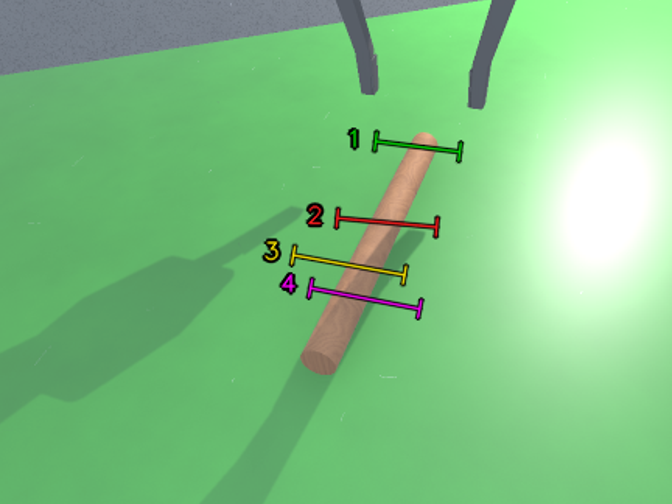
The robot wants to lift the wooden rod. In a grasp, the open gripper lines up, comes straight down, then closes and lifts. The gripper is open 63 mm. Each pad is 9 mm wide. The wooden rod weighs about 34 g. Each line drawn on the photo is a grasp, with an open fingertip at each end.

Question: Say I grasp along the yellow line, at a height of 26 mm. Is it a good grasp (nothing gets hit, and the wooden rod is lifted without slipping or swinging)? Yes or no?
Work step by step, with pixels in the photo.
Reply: Open fingertips: (293, 255) and (404, 275)
Way in: clear.
Between the pads: nothing. They close 8 mm short of it.
Answer: No
